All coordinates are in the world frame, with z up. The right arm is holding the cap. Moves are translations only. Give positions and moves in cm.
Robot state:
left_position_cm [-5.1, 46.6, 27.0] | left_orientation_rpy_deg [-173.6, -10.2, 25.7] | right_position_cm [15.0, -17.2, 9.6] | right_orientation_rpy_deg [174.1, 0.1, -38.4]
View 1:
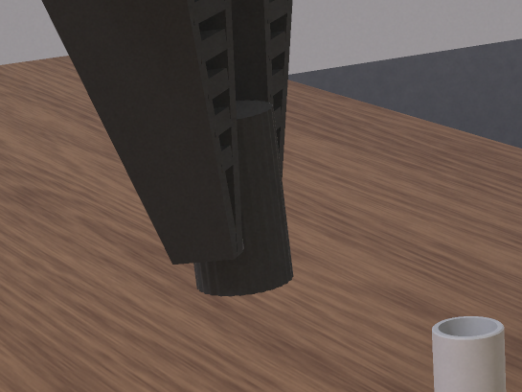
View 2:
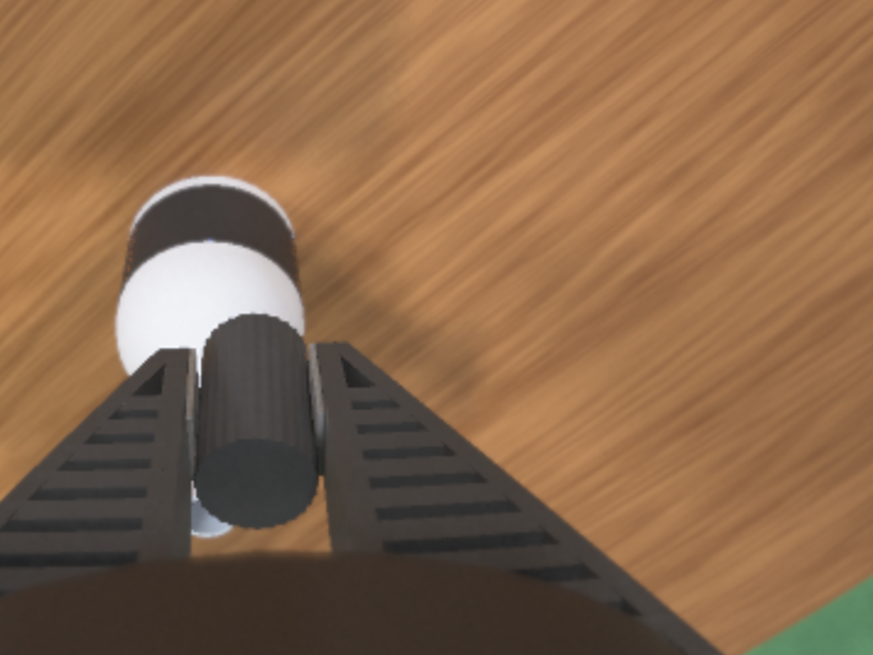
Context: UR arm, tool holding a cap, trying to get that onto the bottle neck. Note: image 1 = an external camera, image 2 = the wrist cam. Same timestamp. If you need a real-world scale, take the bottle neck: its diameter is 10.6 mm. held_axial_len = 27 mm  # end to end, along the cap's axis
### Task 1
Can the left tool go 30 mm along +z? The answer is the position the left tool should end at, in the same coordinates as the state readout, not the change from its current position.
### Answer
[-5.1, 46.6, 30.0]
